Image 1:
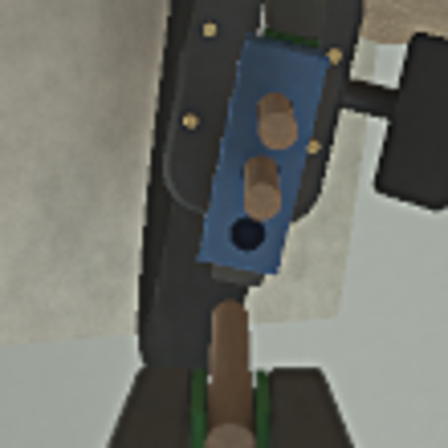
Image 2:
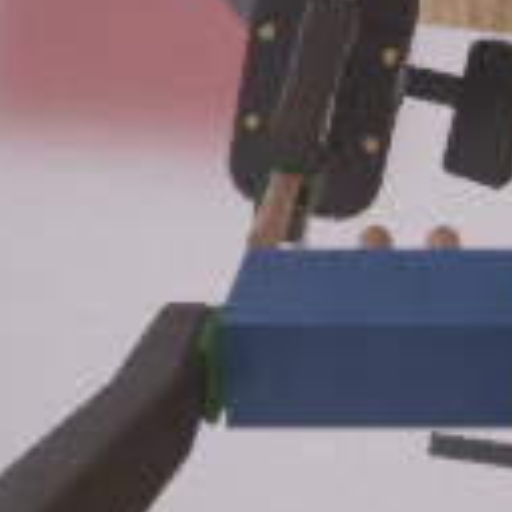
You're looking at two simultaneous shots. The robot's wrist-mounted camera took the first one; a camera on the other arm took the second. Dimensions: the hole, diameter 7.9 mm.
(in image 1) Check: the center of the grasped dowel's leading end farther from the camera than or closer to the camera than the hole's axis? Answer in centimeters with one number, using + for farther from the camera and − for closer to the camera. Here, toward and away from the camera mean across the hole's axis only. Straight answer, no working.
+0.90
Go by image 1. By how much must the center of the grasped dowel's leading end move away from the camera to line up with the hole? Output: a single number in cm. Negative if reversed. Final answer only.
-0.90
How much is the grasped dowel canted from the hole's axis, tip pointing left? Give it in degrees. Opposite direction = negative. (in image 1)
+1
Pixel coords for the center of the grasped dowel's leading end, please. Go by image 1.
(230, 317)
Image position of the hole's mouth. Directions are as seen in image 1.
(247, 234)
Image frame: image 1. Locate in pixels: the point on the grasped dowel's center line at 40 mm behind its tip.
(230, 414)
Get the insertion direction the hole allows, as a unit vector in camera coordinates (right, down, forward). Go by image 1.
[0.01, -0.39, 0.92]
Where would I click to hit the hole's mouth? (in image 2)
(295, 291)
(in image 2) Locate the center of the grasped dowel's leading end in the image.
(263, 243)
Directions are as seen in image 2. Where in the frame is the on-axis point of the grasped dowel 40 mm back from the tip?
(284, 183)
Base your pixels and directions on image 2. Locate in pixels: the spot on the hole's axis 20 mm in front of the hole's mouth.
(305, 250)
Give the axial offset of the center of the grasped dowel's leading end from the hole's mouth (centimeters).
2.72 cm
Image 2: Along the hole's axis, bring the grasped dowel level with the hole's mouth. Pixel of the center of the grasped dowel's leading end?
(243, 297)
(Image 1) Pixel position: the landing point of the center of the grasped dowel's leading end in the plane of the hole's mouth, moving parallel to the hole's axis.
(233, 272)
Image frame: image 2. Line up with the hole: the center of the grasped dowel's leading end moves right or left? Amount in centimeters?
Right, 0.85 cm
